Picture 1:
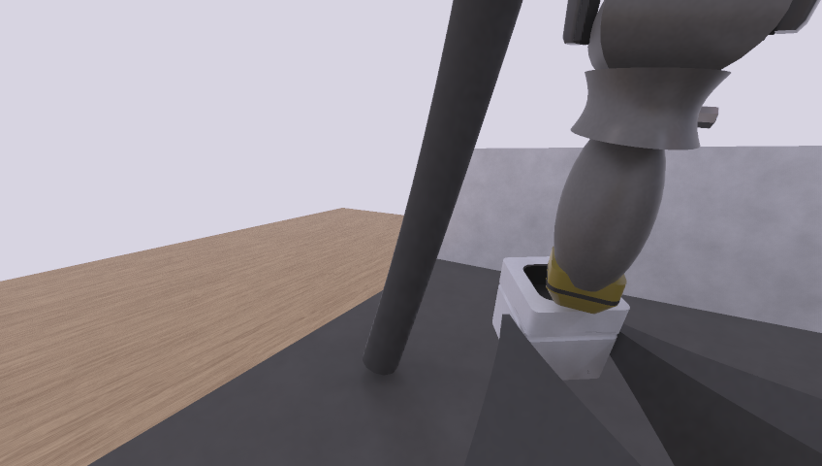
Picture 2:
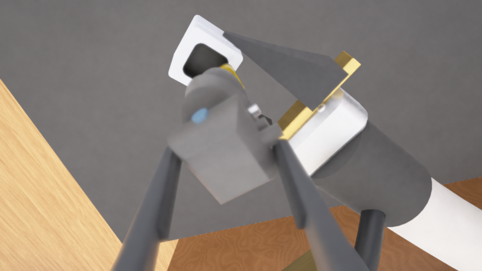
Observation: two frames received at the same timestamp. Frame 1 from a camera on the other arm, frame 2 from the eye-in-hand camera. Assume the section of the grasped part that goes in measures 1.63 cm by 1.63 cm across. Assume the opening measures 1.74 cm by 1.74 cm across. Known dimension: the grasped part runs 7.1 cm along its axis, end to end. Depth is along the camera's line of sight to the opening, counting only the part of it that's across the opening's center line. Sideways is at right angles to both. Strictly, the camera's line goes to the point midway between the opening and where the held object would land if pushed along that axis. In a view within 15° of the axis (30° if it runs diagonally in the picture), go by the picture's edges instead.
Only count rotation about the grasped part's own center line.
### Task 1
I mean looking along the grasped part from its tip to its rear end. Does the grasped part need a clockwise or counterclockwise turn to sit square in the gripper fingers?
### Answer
Counterclockwise

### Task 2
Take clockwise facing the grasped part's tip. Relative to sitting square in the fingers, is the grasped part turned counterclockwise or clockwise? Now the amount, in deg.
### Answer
28.4° clockwise

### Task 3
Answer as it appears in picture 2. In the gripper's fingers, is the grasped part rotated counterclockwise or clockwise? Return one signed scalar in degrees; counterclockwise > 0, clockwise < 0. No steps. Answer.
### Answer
+28.4
